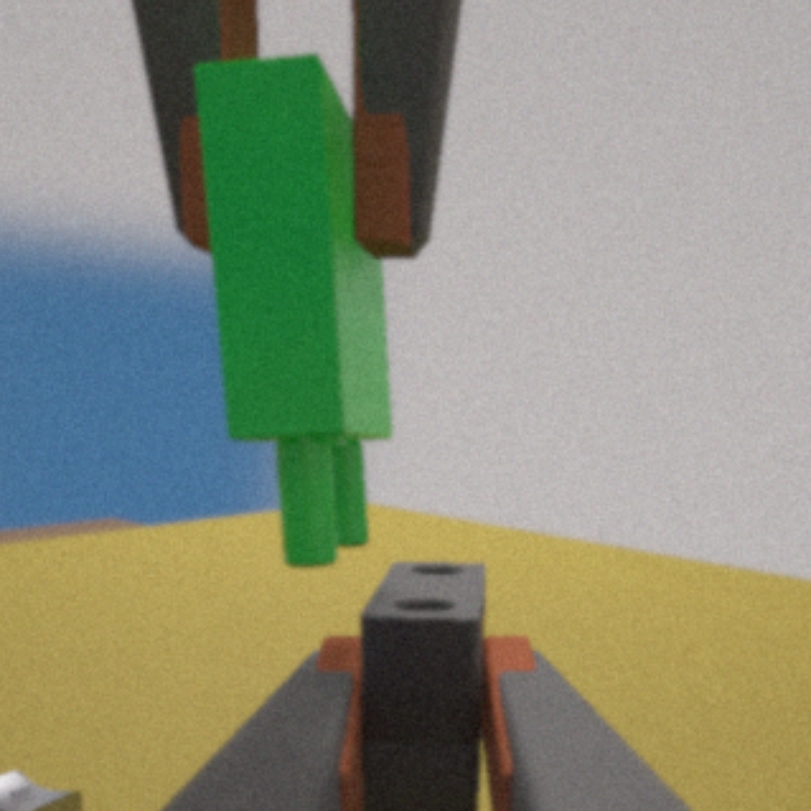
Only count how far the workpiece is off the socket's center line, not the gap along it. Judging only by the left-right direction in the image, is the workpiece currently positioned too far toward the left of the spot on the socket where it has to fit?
Yes
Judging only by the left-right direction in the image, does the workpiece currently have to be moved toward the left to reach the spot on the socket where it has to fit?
No
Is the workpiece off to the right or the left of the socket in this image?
The left
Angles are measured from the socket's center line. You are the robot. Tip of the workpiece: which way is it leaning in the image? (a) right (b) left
a
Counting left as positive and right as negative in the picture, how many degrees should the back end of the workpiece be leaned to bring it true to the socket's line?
-3°
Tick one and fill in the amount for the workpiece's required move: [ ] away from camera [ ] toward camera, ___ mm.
Away from camera, 2.7 mm
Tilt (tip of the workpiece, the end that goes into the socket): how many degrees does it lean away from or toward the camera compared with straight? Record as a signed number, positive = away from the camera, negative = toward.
-4°
